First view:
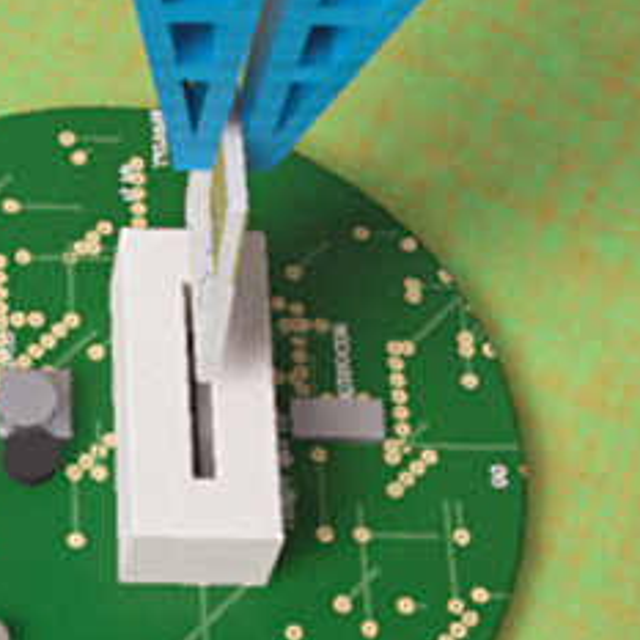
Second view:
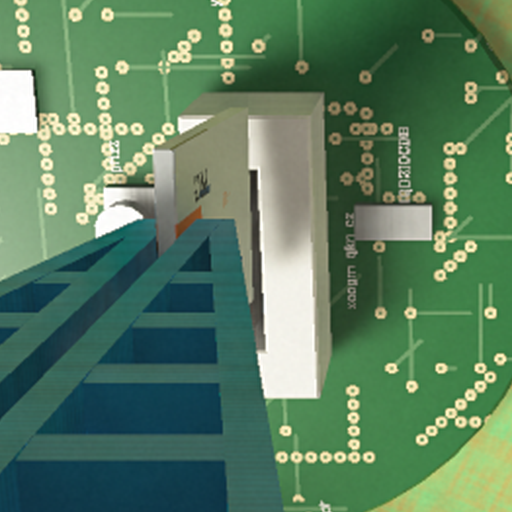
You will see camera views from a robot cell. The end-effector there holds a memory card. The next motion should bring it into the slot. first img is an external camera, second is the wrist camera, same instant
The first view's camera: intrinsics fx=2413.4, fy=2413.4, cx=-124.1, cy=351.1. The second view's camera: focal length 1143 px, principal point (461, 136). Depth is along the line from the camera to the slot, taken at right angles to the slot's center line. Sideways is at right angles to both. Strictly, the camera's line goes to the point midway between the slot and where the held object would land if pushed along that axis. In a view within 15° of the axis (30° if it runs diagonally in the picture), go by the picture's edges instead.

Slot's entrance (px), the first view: (200, 376)
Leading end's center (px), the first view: (201, 291)
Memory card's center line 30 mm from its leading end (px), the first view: (228, 124)
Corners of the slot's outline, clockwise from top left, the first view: (184, 280), (207, 280), (217, 477), (193, 477)
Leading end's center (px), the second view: (242, 204)
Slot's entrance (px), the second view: (250, 262)
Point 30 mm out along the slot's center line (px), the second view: (198, 366)
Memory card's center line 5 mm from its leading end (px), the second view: (232, 213)
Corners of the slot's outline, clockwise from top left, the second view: (235, 169), (256, 169), (265, 351), (245, 351)
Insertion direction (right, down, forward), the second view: [0.00, -0.24, 0.97]
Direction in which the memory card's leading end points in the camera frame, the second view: [0.03, -0.15, 0.99]
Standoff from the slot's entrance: 3 mm
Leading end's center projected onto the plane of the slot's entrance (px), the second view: (247, 195)
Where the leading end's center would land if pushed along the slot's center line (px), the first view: (197, 306)
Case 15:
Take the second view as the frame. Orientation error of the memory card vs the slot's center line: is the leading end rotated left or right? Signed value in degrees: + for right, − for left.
4
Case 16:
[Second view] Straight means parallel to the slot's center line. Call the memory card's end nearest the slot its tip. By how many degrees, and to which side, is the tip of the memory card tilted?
4° to the right
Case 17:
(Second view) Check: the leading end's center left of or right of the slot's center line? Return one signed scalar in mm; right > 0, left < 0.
-4
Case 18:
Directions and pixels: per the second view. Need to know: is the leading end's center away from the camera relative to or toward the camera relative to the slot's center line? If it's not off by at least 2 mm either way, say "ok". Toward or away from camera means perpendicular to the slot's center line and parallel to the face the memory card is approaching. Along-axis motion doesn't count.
Toward
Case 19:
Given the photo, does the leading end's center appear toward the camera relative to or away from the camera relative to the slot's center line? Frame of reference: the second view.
Toward
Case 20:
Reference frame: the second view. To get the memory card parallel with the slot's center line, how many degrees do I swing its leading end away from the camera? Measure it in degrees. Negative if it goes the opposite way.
-4
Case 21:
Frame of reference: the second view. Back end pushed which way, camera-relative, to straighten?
Away from the camera.
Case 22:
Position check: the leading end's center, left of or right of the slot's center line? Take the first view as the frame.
Left
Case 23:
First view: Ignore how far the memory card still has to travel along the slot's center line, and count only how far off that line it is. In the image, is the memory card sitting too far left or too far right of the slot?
Left
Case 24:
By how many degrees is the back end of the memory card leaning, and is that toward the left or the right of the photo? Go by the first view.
3°, toward the left.
